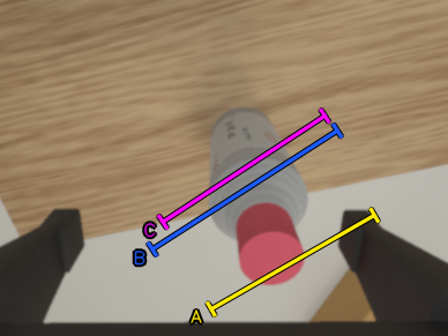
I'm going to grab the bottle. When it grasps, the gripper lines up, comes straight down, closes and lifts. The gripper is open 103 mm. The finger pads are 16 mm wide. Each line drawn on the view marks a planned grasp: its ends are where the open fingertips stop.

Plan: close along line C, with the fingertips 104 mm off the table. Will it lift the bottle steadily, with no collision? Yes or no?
No
